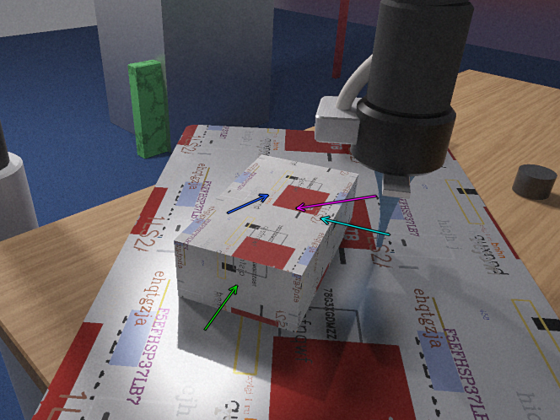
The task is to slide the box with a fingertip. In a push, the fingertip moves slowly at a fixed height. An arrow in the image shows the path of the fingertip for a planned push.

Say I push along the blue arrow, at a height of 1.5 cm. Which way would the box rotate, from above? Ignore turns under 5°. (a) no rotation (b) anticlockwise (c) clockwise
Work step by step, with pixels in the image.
The push goes from (228, 212) to (267, 195).
In the image, it goes mostly right.
The center of mass is at (275, 229). Projected to the push's height, it's at (275, 241).
The push's line passes above the center of mass.
Pushing right, above the center of mass, turns it clockwise.
Answer: c
